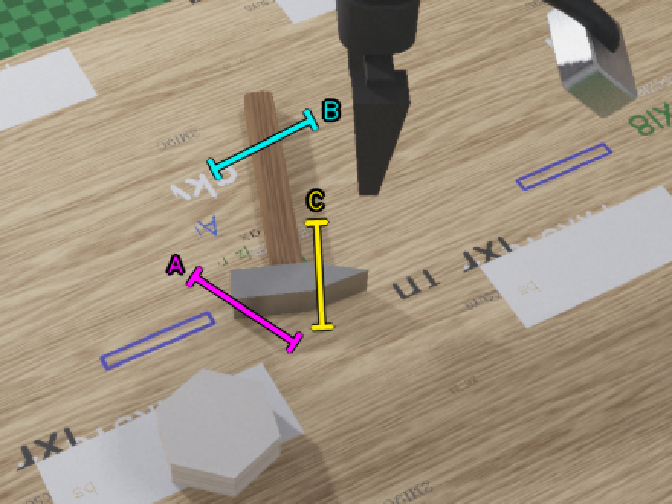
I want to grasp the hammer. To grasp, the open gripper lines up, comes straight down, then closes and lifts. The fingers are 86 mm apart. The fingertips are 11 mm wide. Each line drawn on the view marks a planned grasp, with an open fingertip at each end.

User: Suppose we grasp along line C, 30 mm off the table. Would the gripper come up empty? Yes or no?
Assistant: Yes
